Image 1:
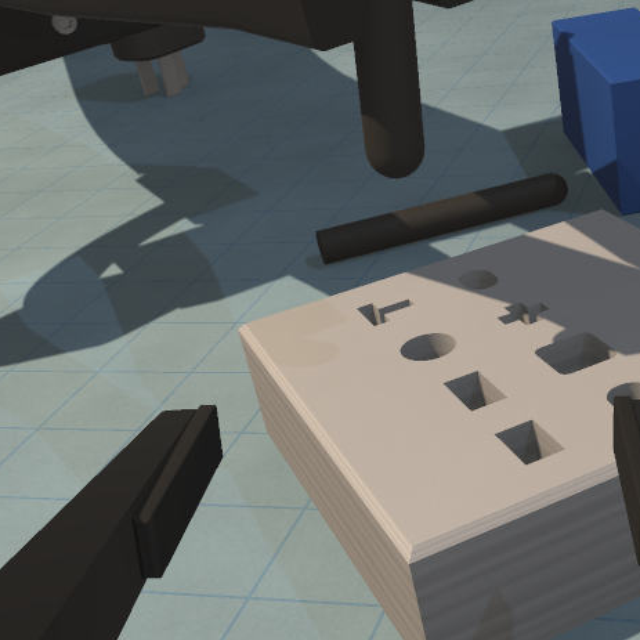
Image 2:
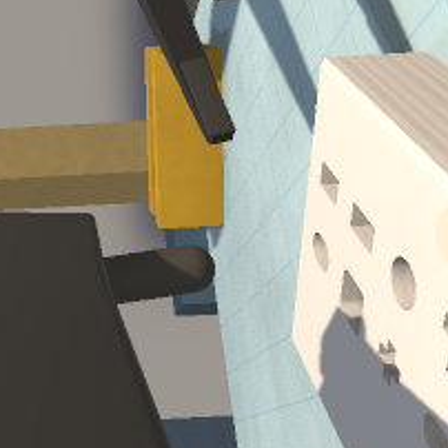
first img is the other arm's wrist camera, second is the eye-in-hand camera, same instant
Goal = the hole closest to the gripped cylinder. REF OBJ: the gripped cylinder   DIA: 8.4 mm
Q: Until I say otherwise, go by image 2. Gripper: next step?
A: Tilt the gripped cylinder's back end 5° toward the top of the picture and 2° nearer to the camera, pivoting on its tip. Shift the gripped cylinder 4.8 mm toward the bottom of the picture and 3.6 mm nearer to the camera. Then slide it straight in.
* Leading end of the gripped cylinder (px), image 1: (397, 177)
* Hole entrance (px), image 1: (428, 346)
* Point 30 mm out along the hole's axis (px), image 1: (394, 170)
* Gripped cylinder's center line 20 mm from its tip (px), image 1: (383, 33)
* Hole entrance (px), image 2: (403, 283)
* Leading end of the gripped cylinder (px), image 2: (214, 265)
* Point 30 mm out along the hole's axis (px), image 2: (227, 293)
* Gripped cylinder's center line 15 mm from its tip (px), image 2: (130, 277)
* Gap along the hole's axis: 30.9 mm
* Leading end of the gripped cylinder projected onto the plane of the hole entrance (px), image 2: (389, 255)
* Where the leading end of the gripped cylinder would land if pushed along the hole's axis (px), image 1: (433, 363)
